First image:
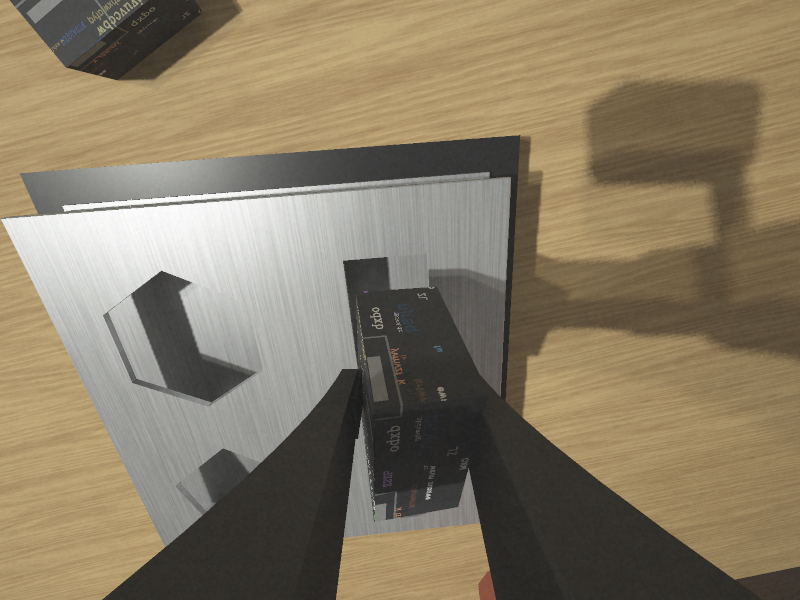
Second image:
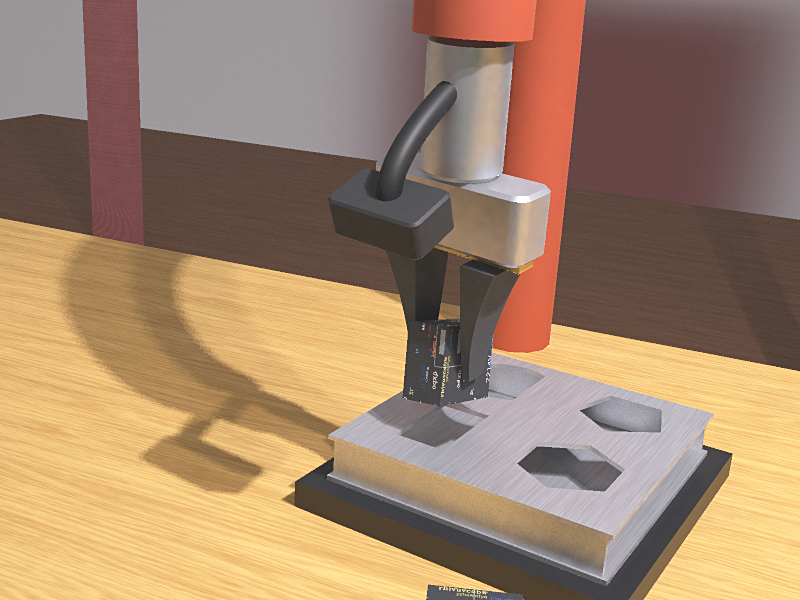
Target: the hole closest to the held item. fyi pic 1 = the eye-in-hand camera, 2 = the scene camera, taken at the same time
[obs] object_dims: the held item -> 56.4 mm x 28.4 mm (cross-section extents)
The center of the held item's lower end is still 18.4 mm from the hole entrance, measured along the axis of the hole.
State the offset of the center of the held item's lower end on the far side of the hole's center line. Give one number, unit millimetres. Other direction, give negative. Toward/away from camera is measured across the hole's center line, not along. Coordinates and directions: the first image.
0.9
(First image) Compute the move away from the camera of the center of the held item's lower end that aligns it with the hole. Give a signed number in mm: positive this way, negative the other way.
-0.9
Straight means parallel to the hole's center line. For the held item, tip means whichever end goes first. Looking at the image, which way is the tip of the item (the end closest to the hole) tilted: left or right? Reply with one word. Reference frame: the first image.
left
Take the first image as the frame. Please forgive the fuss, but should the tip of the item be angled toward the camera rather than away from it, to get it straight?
No
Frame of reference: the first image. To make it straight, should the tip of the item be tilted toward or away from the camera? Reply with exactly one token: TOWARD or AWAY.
AWAY
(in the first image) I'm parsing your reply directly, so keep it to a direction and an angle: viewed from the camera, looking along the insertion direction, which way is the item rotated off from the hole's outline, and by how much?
clockwise 5°
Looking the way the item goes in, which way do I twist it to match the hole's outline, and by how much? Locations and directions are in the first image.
Counterclockwise, 5°
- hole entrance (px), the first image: (391, 325)
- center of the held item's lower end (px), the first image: (394, 349)
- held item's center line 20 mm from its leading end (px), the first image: (404, 388)
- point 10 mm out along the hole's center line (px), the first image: (392, 337)
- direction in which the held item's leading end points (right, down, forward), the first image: [-0.18, -0.57, 0.80]
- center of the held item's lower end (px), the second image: (446, 398)
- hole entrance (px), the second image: (443, 424)
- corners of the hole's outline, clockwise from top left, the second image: (395, 434), (445, 401), (489, 415), (442, 449)
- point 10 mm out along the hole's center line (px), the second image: (444, 410)
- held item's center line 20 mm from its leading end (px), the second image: (448, 367)
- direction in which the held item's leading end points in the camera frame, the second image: [-0.08, 0.99, 0.08]
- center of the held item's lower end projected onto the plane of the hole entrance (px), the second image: (444, 423)
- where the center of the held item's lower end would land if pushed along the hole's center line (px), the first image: (392, 327)
